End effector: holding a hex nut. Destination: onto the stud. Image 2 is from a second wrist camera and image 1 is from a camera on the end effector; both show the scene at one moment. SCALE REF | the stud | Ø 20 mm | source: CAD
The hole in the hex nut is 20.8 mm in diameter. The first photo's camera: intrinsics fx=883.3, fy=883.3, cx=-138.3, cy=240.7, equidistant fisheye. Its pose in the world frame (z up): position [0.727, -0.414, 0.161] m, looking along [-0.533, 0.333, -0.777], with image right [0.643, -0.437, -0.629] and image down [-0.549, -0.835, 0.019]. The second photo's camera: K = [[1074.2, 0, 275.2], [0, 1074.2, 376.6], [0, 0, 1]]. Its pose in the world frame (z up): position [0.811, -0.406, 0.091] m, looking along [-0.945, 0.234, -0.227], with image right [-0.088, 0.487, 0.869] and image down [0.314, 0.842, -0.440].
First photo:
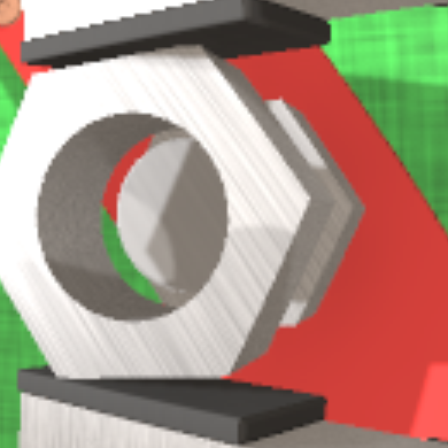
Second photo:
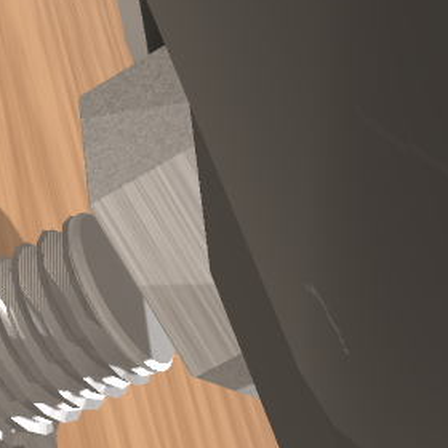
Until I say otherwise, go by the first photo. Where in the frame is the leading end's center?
(181, 217)
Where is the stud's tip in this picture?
(185, 214)
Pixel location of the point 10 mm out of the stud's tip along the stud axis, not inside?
(159, 214)
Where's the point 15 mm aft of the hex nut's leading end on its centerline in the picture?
(135, 217)
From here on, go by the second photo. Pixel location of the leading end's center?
(170, 255)
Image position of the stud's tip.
(129, 289)
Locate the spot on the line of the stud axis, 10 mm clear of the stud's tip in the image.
(208, 246)
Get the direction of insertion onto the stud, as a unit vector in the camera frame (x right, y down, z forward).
[-0.87, 0.44, 0.23]
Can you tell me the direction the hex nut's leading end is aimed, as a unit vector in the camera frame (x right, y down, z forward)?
[-0.87, 0.44, 0.23]
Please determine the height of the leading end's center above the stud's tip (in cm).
0.62 cm
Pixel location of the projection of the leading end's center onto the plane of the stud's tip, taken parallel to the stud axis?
(121, 282)
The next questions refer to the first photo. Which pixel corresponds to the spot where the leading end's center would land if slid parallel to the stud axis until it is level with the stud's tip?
(196, 218)
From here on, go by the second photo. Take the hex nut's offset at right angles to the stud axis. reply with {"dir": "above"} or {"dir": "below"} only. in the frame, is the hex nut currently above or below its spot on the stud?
{"dir": "above"}
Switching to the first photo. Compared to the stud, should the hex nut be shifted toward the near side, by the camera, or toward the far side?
Toward the far side, 1.5 mm.
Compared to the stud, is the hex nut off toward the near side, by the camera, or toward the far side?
Toward the near side, 1.5 mm.
